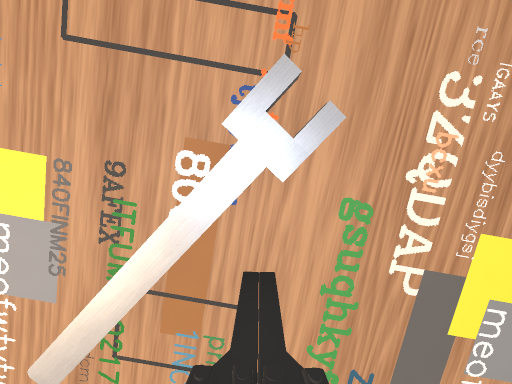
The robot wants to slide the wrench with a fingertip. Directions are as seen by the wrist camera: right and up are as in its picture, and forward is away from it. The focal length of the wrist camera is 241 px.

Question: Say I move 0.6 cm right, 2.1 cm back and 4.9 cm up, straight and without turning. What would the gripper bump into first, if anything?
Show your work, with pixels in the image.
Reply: Path of the gripper's tip: [258, 285] to [271, 205]
Height above the table: 0.4 cm to 1.8 cm
Nothing is in the way.
Answer: Nothing

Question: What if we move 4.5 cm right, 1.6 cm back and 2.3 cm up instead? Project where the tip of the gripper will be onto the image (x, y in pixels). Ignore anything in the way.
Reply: [345, 253]

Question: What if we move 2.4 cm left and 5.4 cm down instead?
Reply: [218, 376]

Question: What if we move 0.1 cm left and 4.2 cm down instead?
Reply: [257, 357]
